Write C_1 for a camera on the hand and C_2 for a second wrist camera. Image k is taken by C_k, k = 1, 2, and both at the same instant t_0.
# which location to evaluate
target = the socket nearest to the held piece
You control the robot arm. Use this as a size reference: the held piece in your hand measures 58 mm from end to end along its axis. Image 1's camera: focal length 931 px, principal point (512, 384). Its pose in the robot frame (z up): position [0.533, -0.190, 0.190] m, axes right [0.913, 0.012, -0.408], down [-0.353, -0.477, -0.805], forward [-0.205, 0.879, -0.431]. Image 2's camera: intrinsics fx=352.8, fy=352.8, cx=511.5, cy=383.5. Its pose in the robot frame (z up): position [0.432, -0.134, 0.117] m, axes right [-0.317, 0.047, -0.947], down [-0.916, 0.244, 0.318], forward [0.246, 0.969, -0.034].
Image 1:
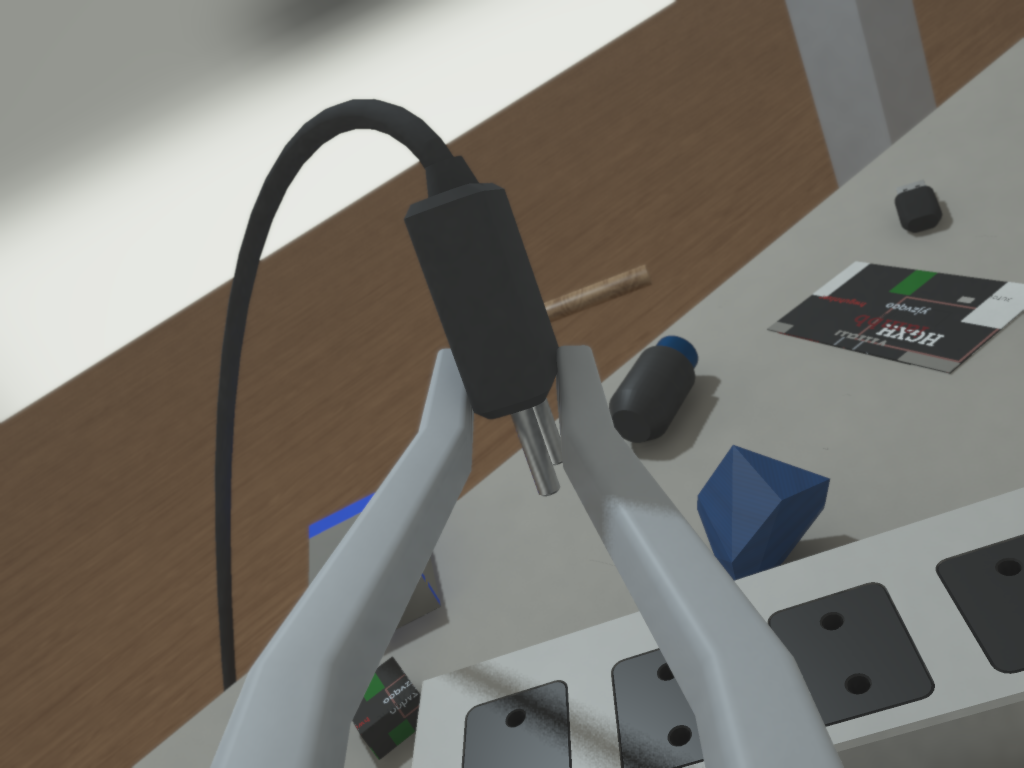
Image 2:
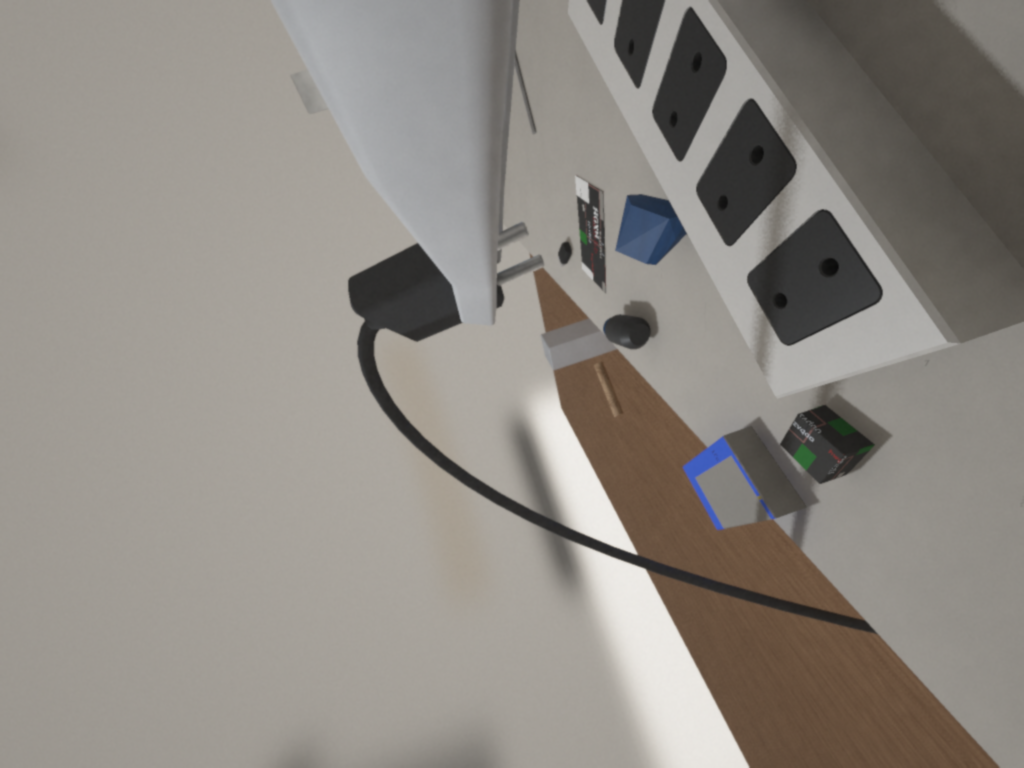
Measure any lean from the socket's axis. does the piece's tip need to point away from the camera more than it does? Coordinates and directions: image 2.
yes
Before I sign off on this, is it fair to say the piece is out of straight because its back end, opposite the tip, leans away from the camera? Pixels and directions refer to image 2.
Yes
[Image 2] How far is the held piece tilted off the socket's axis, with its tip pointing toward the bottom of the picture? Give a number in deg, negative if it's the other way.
-6
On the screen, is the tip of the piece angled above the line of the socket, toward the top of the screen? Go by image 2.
Yes
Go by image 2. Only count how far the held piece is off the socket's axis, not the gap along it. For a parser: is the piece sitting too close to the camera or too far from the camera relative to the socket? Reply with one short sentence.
It is too close to the camera.
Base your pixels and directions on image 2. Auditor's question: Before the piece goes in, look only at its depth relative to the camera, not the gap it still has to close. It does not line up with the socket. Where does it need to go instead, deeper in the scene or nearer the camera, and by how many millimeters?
Deeper in the scene, 1.4 mm
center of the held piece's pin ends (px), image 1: (554, 476)
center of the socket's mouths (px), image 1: (673, 702)
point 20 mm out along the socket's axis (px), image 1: (643, 642)
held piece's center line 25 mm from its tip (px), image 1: (512, 358)
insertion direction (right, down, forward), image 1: [0.41, 0.80, 0.43]
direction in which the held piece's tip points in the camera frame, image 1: [0.33, 0.93, 0.16]
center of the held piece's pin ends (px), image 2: (535, 245)
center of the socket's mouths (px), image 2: (737, 180)
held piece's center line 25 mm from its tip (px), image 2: (465, 277)
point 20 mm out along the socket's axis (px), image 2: (680, 199)
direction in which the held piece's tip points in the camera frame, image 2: [0.91, -0.32, -0.27]
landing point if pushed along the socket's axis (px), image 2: (740, 179)
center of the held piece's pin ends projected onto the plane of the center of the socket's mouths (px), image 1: (671, 707)
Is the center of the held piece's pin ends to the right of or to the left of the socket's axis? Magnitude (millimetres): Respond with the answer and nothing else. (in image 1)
0.9 mm left
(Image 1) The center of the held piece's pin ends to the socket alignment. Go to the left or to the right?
right
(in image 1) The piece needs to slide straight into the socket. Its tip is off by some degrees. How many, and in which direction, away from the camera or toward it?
16 degrees, toward the camera.
